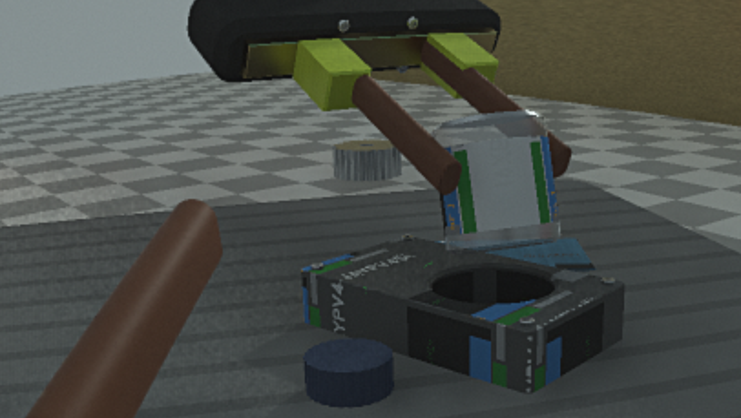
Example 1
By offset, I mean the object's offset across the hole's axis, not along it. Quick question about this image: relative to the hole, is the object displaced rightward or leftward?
It's displaced rightward.

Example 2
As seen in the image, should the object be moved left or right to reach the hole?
Left

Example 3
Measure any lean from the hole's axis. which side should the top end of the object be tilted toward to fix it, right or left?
right

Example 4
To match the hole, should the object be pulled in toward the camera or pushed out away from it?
Pushed out

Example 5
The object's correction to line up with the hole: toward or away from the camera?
Away

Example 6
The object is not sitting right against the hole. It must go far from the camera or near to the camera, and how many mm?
Far from the camera, by 5.5 mm.

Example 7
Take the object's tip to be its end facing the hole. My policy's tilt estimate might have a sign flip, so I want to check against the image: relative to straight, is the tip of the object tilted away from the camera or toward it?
The tip is tilted toward the camera.

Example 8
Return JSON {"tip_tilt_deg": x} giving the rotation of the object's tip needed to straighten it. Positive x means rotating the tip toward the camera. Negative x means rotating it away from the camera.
{"tip_tilt_deg": -15}

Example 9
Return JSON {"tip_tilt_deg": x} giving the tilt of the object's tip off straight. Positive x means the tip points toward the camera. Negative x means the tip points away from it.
{"tip_tilt_deg": 15}
